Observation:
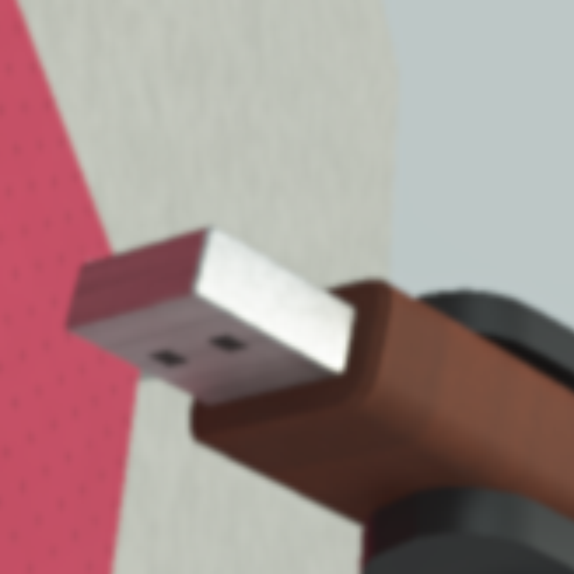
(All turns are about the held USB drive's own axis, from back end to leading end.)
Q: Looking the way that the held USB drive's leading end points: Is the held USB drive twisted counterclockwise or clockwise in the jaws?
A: Counterclockwise
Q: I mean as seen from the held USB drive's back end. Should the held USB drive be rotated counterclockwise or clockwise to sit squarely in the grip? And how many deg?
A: Clockwise, 12.4 degrees
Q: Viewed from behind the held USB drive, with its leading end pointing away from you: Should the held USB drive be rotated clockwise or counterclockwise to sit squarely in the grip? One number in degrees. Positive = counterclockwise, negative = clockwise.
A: -12.4
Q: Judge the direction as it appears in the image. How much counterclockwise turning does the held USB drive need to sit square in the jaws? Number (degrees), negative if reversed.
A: 12.4
